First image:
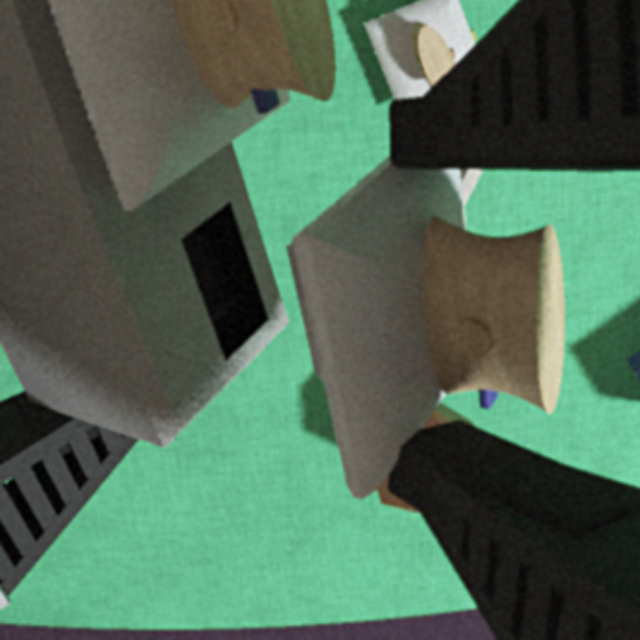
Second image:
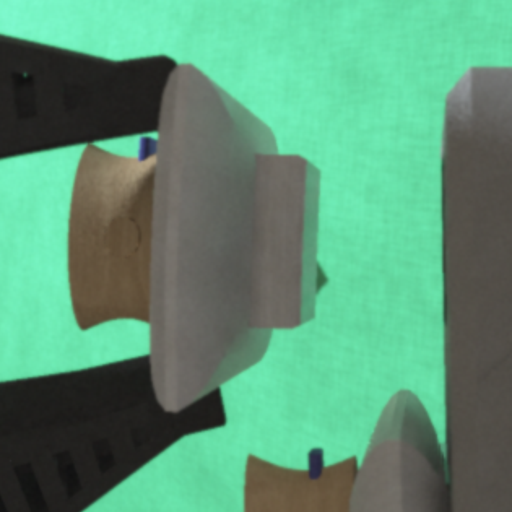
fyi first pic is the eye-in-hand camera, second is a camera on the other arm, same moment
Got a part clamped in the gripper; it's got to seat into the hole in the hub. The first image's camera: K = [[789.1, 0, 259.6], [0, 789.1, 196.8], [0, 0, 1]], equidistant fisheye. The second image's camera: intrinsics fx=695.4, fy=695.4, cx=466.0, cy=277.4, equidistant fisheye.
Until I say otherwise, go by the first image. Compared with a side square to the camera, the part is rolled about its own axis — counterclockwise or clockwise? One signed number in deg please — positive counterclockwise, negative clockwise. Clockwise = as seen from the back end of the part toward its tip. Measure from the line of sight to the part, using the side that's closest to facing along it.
35
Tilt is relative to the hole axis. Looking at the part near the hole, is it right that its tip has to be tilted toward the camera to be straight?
No
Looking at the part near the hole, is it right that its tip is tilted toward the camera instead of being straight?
Yes
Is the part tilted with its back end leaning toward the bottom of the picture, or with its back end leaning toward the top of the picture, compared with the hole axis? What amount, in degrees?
2° down
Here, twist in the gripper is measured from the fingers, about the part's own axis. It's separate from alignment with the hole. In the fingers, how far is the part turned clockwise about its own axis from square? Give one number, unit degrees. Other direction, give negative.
-22
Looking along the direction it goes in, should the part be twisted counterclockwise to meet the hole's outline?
Yes.
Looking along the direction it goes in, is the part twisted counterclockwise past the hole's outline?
No.
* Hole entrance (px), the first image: (228, 282)
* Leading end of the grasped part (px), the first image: (322, 292)
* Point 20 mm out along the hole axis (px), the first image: (335, 294)
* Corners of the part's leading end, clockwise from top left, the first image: (285, 246), (329, 209), (353, 331), (314, 373)
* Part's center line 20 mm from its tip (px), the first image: (451, 311)
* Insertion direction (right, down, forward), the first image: [-0.78, -0.02, 0.63]
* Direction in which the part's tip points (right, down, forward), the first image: [-0.79, -0.06, 0.61]
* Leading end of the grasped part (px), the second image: (310, 243)
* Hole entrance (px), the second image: (443, 240)
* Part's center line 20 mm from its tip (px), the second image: (170, 239)
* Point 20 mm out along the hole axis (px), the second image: (292, 243)
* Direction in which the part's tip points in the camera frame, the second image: [1.00, 0.04, 0.05]
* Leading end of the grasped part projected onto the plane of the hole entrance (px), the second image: (443, 240)
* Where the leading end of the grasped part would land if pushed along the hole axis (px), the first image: (228, 281)
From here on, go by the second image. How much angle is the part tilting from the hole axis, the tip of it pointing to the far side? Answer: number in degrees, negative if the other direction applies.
0
